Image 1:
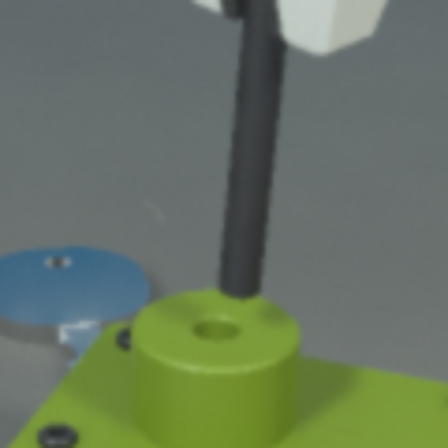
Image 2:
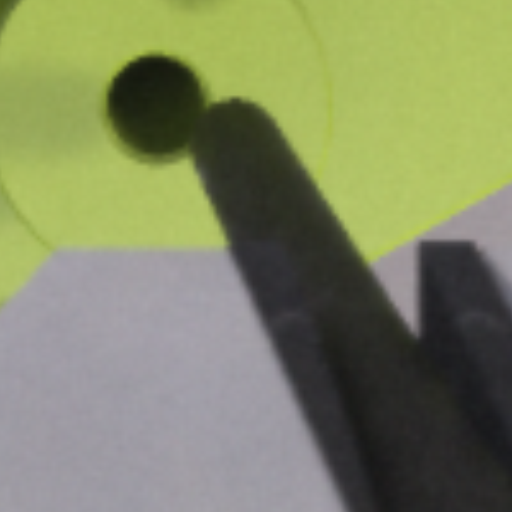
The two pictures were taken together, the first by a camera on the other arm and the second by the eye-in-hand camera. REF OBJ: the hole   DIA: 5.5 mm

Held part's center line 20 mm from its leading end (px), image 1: (255, 124)
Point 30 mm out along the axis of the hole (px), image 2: (215, 330)
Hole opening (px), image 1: (216, 327)
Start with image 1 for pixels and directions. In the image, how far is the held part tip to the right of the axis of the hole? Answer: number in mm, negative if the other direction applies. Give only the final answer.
+2.5
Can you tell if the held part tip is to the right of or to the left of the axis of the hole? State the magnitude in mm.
2.5 mm right
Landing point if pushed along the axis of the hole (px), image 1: (237, 339)
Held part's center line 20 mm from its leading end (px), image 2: (299, 263)
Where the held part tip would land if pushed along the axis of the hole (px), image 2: (221, 109)
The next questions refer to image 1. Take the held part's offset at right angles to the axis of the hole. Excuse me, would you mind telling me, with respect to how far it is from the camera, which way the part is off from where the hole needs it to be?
Too near the camera
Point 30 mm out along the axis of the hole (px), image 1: (222, 83)
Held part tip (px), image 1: (238, 291)
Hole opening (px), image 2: (156, 107)
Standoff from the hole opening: 6.3 mm
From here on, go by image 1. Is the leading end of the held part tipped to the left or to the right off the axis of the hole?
Left
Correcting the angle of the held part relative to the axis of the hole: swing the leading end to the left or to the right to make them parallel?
Right
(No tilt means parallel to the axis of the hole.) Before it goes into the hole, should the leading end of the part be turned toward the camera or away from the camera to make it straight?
away
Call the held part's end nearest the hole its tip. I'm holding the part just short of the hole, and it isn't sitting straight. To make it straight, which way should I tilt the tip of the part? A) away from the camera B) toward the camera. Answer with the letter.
A
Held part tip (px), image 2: (235, 146)
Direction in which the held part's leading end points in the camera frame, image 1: [-0.14, 0.84, 0.53]
